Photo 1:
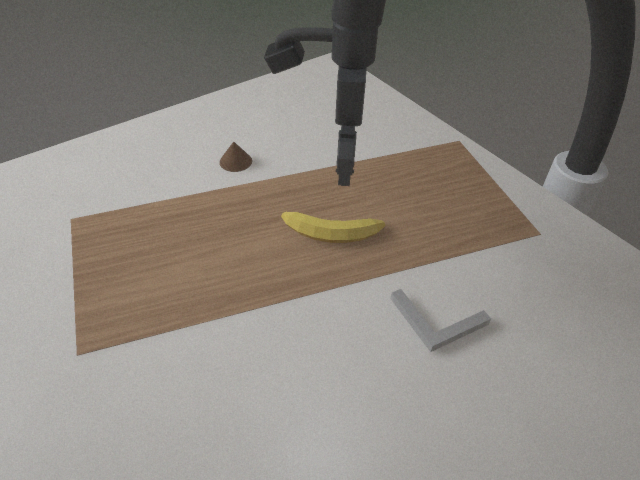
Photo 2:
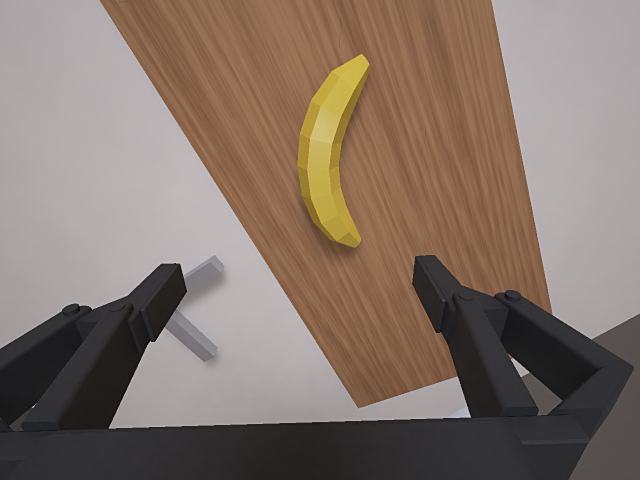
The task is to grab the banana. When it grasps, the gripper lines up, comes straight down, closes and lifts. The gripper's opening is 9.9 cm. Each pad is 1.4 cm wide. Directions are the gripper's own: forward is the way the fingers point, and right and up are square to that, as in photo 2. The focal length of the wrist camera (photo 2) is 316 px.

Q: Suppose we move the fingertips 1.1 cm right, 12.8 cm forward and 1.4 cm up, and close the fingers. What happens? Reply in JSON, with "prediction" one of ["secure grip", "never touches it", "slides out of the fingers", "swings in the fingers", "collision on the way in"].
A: {"prediction": "never touches it"}

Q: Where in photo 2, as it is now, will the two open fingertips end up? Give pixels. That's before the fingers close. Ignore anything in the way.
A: (256, 173) and (383, 169)

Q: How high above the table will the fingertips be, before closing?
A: 3.6 cm
